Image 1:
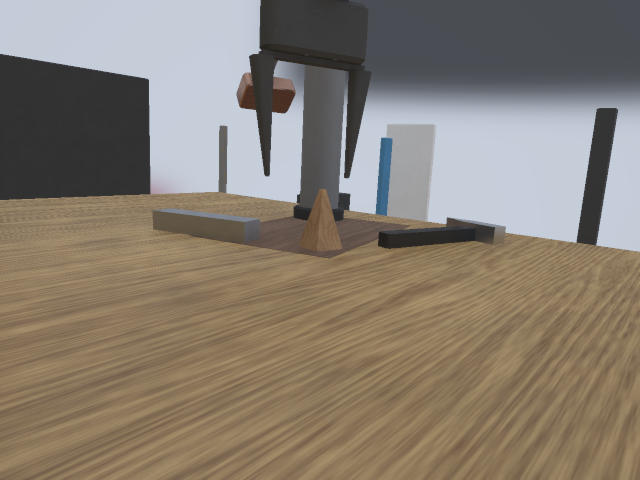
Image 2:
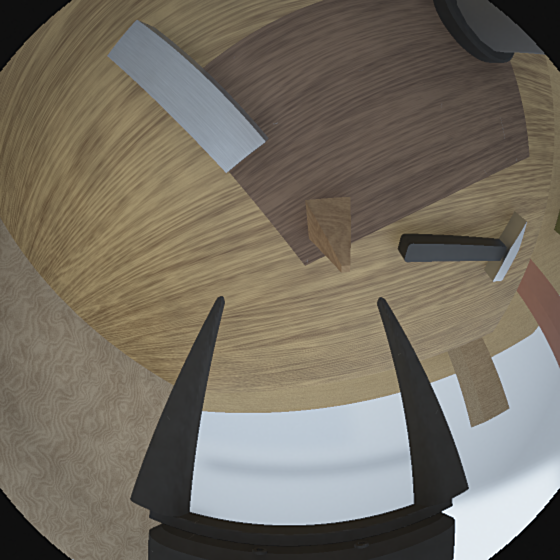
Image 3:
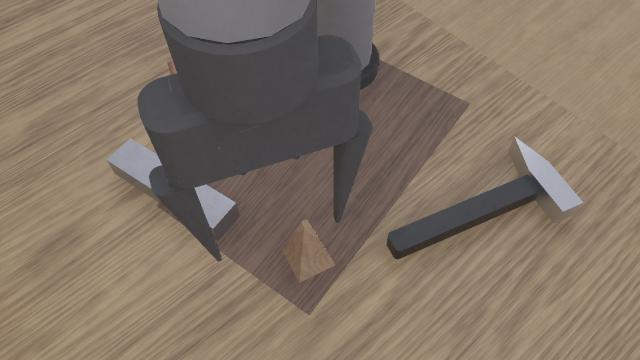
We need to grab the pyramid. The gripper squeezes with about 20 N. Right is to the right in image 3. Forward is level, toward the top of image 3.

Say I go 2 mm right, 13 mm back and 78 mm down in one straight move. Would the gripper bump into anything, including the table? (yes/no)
no
